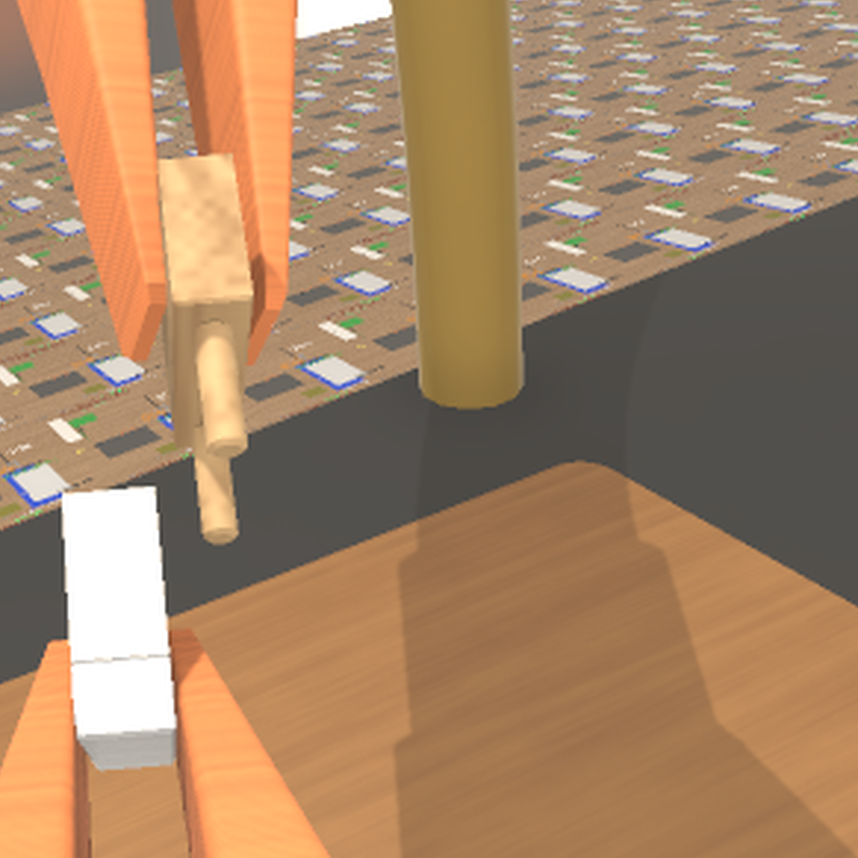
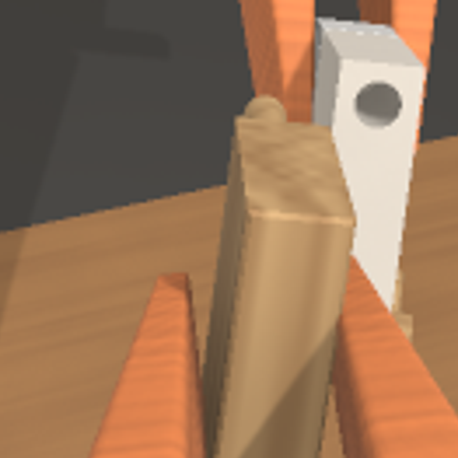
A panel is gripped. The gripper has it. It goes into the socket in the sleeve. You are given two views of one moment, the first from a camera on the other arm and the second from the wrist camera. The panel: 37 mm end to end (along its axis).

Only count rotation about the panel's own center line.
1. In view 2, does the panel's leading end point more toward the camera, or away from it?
away
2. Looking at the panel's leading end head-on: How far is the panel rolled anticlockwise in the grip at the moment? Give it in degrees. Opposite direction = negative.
12
